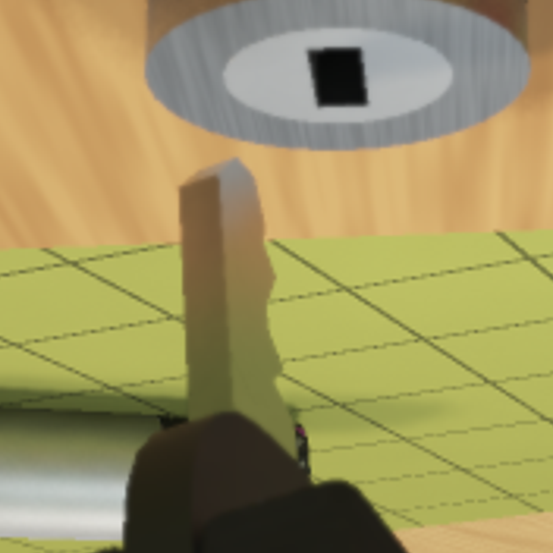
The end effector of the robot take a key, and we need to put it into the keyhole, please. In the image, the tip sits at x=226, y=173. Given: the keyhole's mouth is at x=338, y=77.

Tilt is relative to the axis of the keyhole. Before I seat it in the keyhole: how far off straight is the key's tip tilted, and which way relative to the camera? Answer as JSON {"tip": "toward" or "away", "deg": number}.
{"tip": "away", "deg": 14}
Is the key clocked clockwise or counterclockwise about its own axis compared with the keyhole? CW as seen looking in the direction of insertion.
counterclockwise
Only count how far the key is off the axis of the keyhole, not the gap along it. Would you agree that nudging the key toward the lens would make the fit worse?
No
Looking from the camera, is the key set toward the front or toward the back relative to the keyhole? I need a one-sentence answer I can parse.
It is set toward the back.
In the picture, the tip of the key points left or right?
left
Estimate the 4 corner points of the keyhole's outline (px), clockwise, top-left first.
x=306, y=47, x=361, y=45, x=368, y=105, x=316, y=107
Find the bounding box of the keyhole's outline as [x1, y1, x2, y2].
[306, 45, 368, 107]
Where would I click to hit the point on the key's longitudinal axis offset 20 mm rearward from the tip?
x=246, y=475
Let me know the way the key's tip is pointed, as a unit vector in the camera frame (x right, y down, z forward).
[-0.13, -0.73, 0.67]
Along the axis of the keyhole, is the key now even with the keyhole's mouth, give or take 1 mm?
no
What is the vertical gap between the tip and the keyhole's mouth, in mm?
5.6 mm
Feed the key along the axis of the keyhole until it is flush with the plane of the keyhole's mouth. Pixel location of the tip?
x=228, y=89
